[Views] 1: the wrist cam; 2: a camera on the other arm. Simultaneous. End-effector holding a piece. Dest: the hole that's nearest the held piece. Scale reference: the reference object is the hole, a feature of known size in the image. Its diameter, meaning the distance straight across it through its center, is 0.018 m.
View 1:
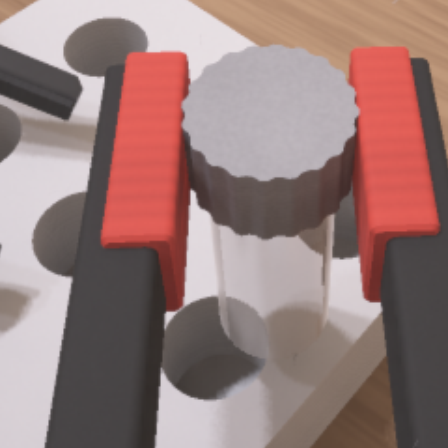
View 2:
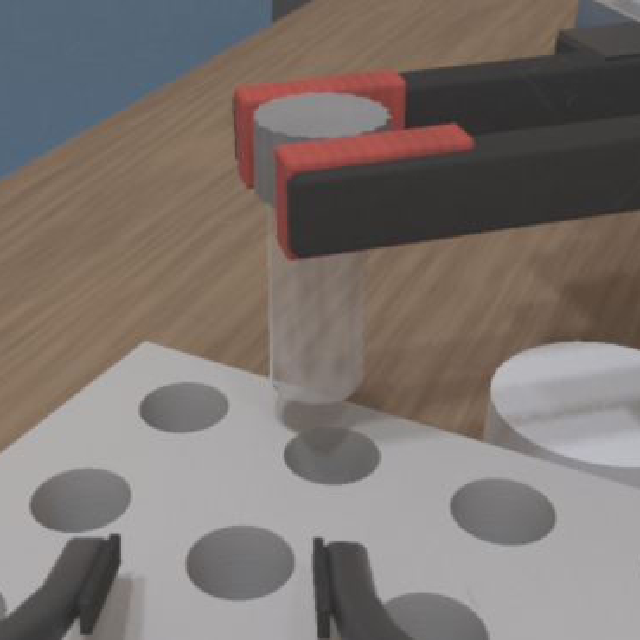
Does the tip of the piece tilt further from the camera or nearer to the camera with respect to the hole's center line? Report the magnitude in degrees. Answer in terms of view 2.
0°
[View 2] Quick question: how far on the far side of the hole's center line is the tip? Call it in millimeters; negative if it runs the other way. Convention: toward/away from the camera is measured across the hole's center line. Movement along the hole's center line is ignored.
9
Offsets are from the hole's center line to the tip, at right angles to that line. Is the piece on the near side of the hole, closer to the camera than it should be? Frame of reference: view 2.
No
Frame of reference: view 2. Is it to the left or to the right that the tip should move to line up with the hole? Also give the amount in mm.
Right, 3 mm
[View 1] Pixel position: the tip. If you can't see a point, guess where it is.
[274, 309]
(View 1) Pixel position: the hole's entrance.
[214, 345]
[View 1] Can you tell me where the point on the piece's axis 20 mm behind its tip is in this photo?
[273, 240]
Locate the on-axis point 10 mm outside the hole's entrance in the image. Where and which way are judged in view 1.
[211, 316]
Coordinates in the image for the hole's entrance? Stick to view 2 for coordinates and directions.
[331, 454]
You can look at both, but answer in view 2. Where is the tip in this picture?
[315, 381]
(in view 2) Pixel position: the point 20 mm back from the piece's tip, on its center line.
[317, 285]
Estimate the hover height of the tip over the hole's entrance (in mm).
10 mm
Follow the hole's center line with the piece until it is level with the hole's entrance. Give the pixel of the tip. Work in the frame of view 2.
[314, 425]
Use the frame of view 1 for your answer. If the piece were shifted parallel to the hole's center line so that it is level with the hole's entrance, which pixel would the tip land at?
[275, 340]
